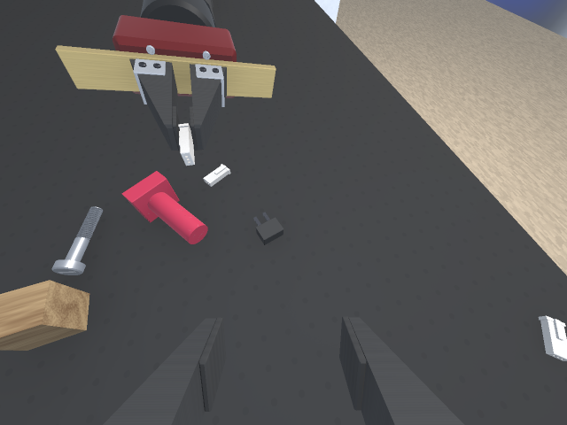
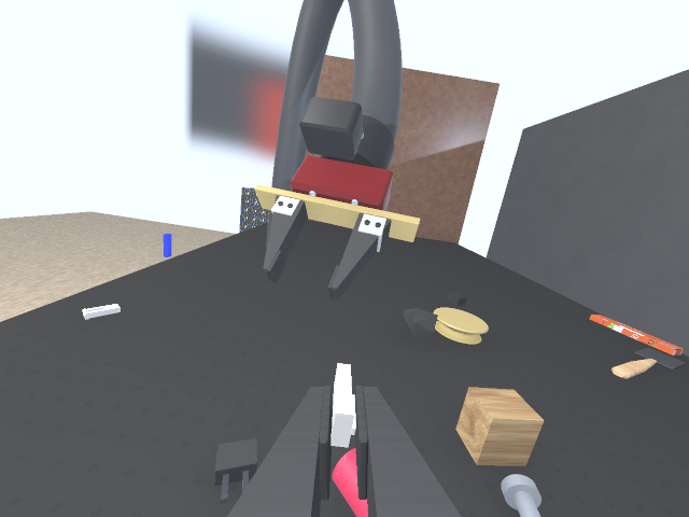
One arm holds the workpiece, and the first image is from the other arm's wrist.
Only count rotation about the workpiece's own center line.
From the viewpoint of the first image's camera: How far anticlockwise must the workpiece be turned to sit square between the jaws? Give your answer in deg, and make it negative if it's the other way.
-8.7
